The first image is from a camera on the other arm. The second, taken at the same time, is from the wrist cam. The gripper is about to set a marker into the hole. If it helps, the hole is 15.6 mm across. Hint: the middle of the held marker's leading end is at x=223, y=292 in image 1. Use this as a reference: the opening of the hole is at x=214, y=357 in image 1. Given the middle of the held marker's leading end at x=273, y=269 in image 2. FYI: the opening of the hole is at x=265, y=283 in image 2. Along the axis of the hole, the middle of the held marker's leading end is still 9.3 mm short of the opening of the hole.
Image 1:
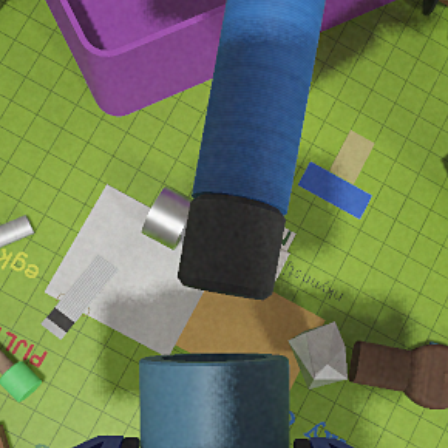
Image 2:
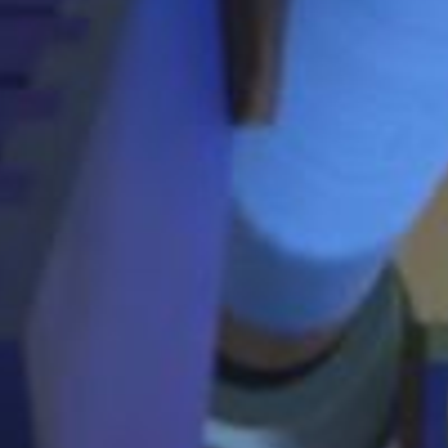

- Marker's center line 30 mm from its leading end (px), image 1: x=260, y=85
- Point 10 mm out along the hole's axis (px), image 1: x=213, y=288
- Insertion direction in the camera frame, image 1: [0.01, 1.00, 0.03]
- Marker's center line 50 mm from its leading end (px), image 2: x=368, y=62
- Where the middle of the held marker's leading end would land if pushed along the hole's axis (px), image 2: x=281, y=296
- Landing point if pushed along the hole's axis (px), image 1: x=224, y=357
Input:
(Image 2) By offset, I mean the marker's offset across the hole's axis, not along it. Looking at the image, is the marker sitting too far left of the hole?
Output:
No
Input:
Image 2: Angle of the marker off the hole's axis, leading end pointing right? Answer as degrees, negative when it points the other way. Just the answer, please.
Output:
-11
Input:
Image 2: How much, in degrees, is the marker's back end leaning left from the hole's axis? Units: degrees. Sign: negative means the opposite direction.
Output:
-11
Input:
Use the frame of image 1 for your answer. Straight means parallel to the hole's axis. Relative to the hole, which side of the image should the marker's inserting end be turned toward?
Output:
Right
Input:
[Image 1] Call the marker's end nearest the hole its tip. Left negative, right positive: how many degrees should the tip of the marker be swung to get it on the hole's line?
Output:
11°
